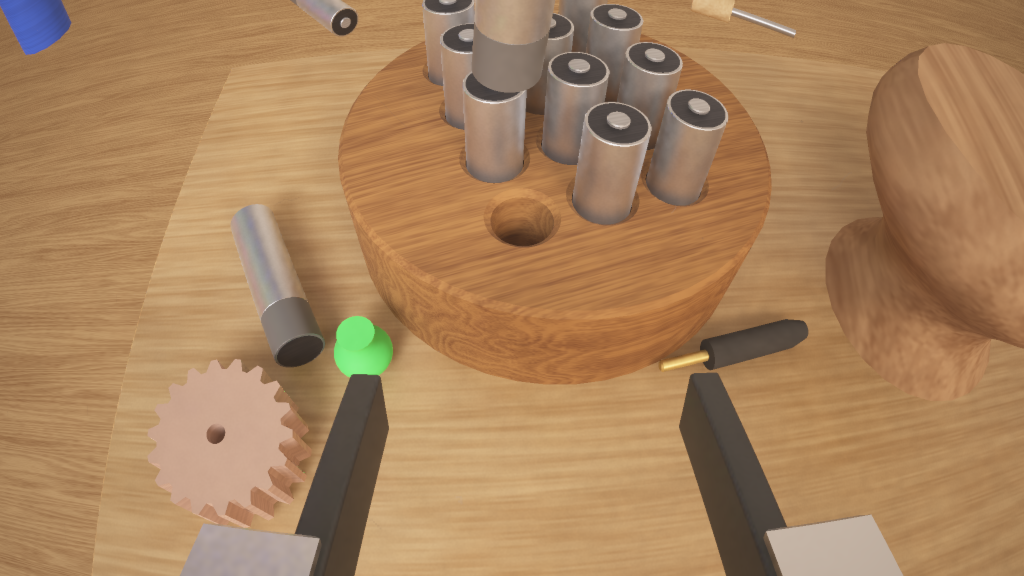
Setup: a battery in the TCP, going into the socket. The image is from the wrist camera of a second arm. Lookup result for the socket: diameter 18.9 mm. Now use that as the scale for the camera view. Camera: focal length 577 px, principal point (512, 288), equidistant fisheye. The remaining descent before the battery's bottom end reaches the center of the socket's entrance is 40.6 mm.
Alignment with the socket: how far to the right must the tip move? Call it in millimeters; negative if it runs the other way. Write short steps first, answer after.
Tip at (506, 69), socket at (522, 216)
Gap along the axis ≈ 40.6 mm
Pushed straight in, it lands at (504, 176)
Its miss has a component of 19.0 px to the left
Scale that way ≈ 3.32 px/mm
Offset = 19.0 / 3.32 = 5.7 mm
Answer: 5.7
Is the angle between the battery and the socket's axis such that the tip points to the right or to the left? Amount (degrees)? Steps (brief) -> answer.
Tip at (506, 69)
20 mm back along its center line: (514, 9)
If it were straight, that would be at (507, 3)
The difference has a component of 6.7 px to the right
At about 4.23 px/mm, that's 6.7 / 4.23 = 1.6 mm
Its upper end leans asin(1.6 / 20) = 5° that way, so its tip points to the left
Answer: 5° left
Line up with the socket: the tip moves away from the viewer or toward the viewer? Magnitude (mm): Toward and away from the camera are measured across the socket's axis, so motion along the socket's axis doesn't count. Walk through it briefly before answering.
Tip at (506, 69), socket at (522, 216)
Gap along the axis ≈ 40.6 mm
Pushed straight in, it lands at (504, 176)
Its miss has a component of 39.9 px away from the viewer
Scale that way ≈ 2.45 px/mm
Offset = 39.9 / 2.45 = 16.3 mm
Answer: 16.3 mm toward
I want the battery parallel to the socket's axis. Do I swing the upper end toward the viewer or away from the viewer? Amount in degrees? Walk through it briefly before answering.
Tip at (506, 69)
20 mm back along its center line: (514, 9)
If it were straight, that would be at (507, 3)
The difference has a component of 4.6 px toward the viewer
At about 1.97 px/mm, that's 4.6 / 1.97 = 2.3 mm
Its upper end leans asin(2.3 / 20) = 7° that way, so its tip points away from the viewer
Answer: 7° away
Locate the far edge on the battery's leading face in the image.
(508, 47)
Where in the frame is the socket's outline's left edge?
(490, 215)
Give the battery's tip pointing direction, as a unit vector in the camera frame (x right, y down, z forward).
[-0.10, 0.44, 0.89]
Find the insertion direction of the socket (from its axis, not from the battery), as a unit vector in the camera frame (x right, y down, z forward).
[-0.02, 0.54, 0.84]
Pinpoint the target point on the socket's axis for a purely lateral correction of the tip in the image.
(528, 108)
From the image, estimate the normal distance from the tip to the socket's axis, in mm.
17.2
